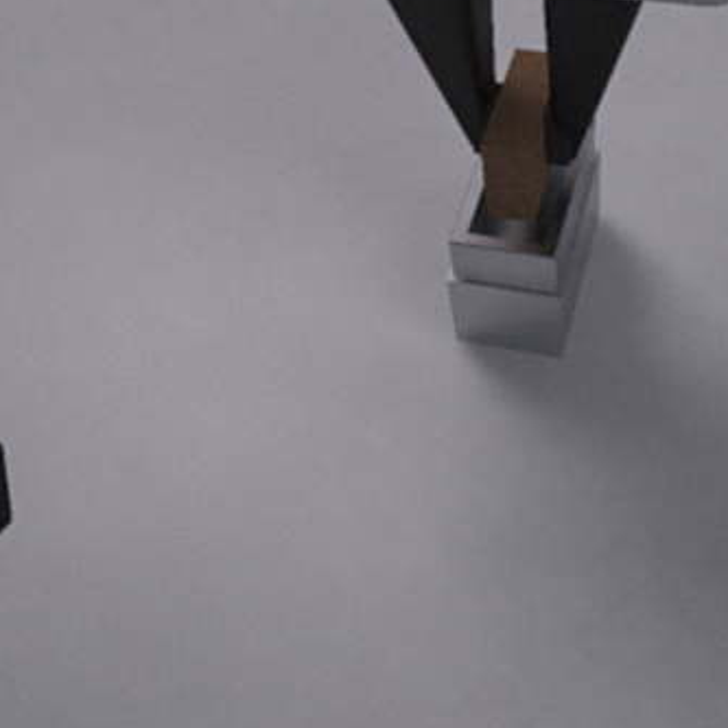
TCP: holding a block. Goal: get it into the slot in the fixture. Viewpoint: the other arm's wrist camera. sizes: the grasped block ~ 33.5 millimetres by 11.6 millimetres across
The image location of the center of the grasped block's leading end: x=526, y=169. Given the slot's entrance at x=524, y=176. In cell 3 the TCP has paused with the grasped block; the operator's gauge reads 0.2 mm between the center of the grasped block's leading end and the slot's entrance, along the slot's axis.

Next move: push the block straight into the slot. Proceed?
Yes. It's lined up and straight, so slide it straight in.
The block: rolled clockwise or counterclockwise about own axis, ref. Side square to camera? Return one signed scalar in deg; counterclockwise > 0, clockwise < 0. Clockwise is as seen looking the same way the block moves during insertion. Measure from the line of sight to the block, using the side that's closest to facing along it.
-16
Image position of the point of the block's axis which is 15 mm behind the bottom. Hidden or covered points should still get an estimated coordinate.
x=524, y=124
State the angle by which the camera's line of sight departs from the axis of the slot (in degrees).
44
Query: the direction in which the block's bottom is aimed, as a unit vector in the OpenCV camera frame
[0.05, 0.58, 0.81]
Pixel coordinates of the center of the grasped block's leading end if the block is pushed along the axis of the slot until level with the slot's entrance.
x=526, y=169
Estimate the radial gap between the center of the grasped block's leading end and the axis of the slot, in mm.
2.5
